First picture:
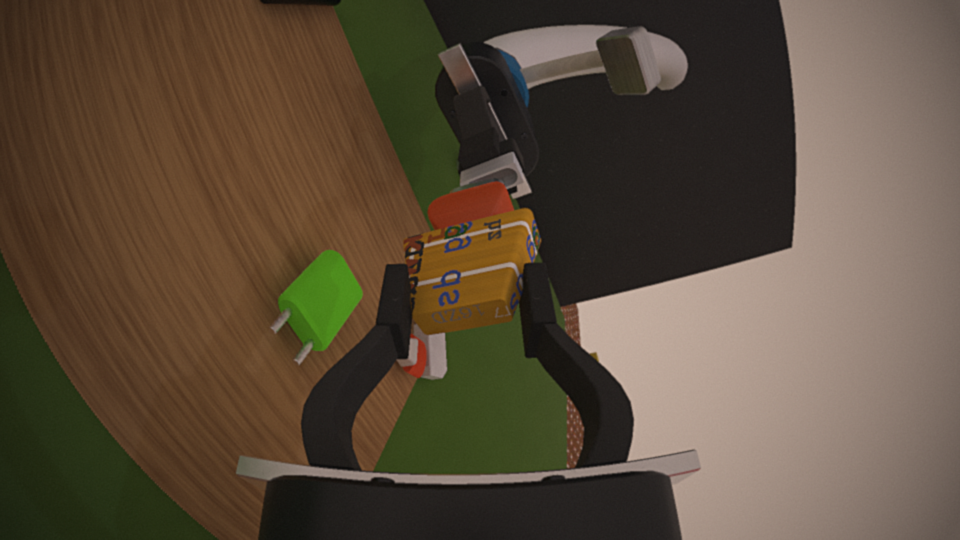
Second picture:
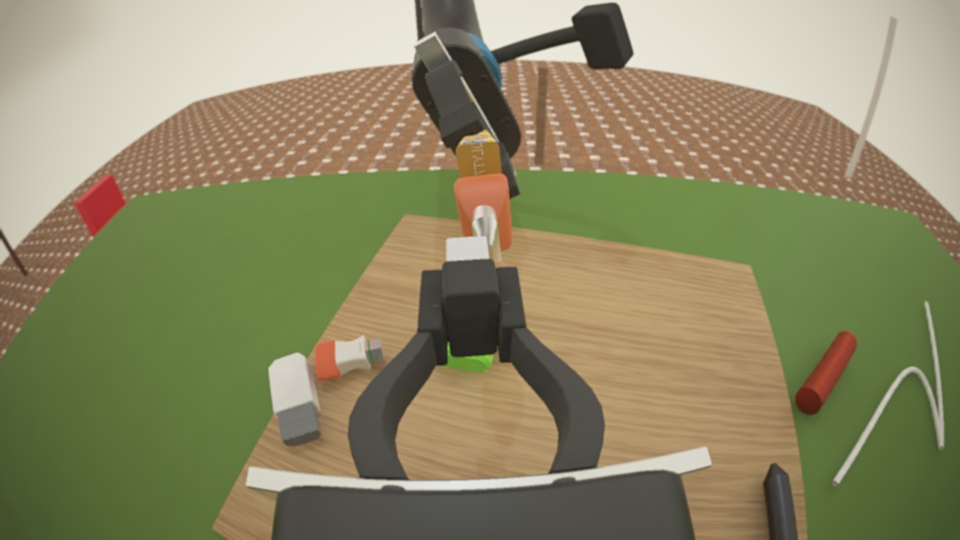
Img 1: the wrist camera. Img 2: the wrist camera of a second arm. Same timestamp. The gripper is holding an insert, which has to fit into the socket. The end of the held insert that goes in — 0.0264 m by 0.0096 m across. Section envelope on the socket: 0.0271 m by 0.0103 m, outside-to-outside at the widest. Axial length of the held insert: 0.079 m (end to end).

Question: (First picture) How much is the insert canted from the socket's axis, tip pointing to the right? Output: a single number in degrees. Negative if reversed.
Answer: 3
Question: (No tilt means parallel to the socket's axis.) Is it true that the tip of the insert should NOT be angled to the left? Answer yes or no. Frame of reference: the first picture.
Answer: no
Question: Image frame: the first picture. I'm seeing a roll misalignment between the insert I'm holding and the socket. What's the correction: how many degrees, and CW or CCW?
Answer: 6° CCW
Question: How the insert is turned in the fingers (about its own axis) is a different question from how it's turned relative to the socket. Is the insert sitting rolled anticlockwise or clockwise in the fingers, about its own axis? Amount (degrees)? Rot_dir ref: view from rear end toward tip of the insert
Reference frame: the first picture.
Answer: 20° anticlockwise
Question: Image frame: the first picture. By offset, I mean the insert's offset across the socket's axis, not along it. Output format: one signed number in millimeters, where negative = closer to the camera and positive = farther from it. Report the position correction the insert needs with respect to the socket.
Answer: 5.7
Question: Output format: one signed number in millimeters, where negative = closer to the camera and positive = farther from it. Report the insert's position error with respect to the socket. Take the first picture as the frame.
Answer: -5.7
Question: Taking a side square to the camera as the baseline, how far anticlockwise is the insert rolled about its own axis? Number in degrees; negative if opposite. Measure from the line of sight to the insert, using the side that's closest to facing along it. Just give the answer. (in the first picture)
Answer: 25
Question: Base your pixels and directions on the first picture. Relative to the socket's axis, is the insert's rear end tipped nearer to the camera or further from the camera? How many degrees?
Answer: 2° nearer
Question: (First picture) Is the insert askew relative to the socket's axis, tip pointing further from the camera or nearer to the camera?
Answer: Further
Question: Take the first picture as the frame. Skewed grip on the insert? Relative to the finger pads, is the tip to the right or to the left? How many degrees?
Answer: 5° right
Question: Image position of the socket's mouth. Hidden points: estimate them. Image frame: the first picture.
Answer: [491, 183]
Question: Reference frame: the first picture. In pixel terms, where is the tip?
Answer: [477, 185]
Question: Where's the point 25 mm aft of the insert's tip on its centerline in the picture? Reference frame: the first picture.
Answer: [473, 216]
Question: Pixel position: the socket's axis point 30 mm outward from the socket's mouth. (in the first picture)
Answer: [492, 219]
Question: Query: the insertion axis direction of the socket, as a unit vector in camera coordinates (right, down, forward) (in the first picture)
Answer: [0.01, -0.71, 0.71]
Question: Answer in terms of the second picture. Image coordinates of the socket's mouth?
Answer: [467, 270]
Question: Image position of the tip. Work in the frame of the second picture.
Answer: [488, 254]
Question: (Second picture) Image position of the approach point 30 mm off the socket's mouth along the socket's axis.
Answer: [463, 216]
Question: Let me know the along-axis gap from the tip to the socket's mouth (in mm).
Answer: 10.9
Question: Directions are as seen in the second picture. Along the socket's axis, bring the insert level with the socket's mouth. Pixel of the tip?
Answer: [491, 276]
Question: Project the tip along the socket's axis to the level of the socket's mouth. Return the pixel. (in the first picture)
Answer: [477, 173]
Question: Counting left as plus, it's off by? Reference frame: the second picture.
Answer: -7.8 mm
